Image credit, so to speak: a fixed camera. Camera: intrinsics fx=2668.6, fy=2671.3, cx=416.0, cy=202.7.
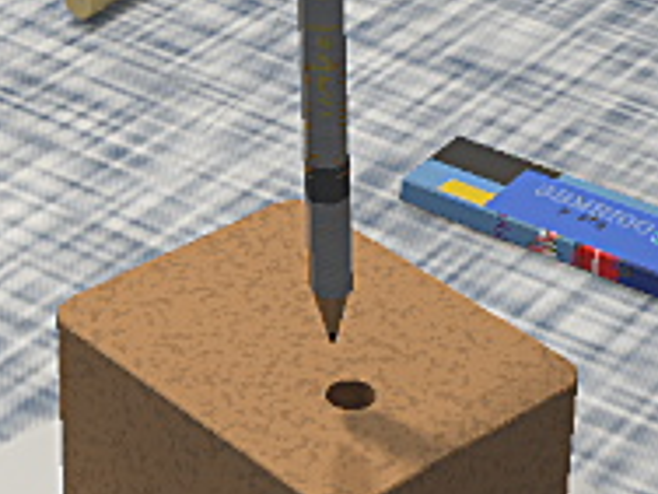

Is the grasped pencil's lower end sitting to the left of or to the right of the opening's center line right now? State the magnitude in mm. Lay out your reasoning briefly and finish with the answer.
Bottom at (332, 342), opening at (351, 394)
Gap along the axis ≈ 12.5 mm
Pushed straight in, it lands at (330, 406)
Its miss has a component of 19.8 px to the left
Scale that way ≈ 6.27 px/mm
Offset = 19.8 / 6.27 = 3.2 mm
Final answer: 3.2 mm left
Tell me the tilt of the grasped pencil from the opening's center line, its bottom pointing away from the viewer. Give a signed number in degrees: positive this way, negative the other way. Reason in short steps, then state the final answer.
If it were straight, the grasped pencil would be seen about 55° from end-on
It's seen about 55° from end-on
Its top leans 55 - 55 = 0°
Final answer: 0
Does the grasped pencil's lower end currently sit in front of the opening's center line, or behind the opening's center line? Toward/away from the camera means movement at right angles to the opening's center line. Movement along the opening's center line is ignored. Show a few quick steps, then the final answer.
Bottom at (332, 342), opening at (351, 394)
Gap along the axis ≈ 12.5 mm
Pushed straight in, it lands at (330, 406)
Its miss has a component of 12.0 px toward the viewer
Scale that way ≈ 3.75 px/mm
Offset = 12.0 / 3.75 = 3.2 mm
Final answer: in front
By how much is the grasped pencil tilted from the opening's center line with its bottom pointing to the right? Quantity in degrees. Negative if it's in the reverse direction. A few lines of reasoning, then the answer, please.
Bottom at (332, 342)
50 mm back along its center line: (322, 62)
If it were straight, that would be at (340, 62)
The difference has a component of 17.8 px to the left
At about 6.83 px/mm, that's 17.8 / 6.83 = 2.6 mm
Its top leans asin(2.6 / 50) = 3° that way, so its bottom points to the right
Final answer: 3
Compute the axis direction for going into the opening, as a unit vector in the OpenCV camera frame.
[-0.04, 0.84, 0.53]
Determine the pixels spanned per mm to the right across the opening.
6.3
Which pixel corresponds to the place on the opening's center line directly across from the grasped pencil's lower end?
(353, 330)
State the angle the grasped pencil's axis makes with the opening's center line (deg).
3
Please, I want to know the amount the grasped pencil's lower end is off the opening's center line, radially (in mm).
4.5
